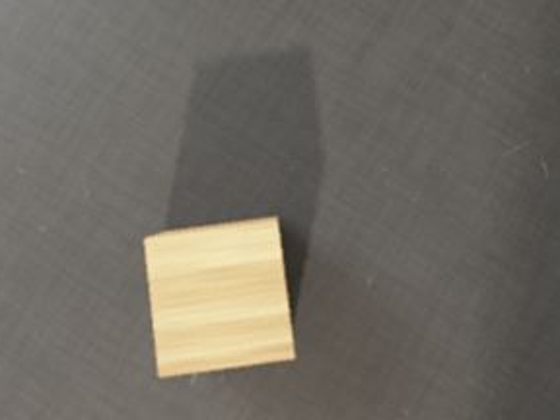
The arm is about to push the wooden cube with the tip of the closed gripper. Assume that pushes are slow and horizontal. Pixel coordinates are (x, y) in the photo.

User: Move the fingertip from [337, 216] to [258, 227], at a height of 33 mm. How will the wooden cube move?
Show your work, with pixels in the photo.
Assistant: In the photo, it goes mostly left.
The center of mass is at [223, 289].
The push's line passes above the center of mass.
Pushing left, above the center of mass, turns it counterclockwise.
Answer: It slides, and turns counterclockwise by about 20° (seen from above).
